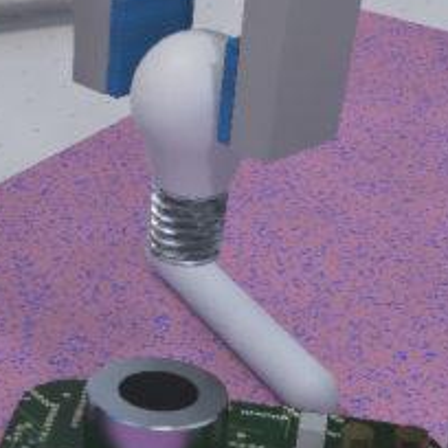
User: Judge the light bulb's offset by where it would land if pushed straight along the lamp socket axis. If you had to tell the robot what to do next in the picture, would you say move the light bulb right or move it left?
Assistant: I'd say move it left.
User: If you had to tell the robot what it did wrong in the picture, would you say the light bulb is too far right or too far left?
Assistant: I'd say it's too far right.
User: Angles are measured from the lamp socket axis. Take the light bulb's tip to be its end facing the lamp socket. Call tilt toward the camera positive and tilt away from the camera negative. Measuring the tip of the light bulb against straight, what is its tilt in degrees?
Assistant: -2°
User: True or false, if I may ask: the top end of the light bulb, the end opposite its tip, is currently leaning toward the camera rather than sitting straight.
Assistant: True
